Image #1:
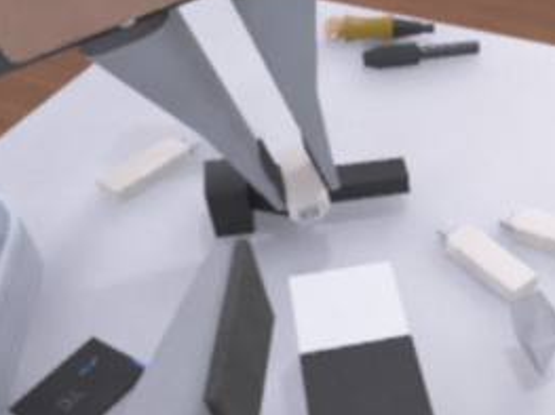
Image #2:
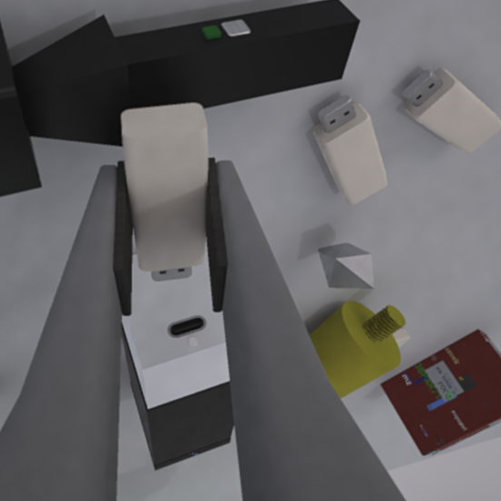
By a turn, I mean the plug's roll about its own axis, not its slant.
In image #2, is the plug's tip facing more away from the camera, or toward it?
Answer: away
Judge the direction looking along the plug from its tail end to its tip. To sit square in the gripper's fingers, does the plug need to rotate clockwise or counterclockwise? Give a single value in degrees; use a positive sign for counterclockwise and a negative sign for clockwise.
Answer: -5
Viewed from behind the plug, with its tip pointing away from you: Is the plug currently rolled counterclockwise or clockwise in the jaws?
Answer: counterclockwise
